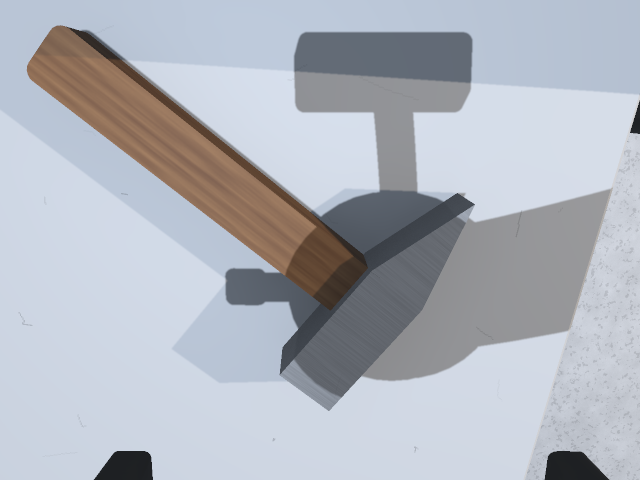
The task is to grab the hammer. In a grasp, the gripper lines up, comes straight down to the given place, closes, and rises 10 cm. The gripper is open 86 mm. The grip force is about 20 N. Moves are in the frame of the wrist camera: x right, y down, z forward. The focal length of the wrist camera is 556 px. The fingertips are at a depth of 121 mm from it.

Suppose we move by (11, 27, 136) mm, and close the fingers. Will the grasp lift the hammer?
No.

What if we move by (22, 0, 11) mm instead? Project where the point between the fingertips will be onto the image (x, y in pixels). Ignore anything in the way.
(442, 451)
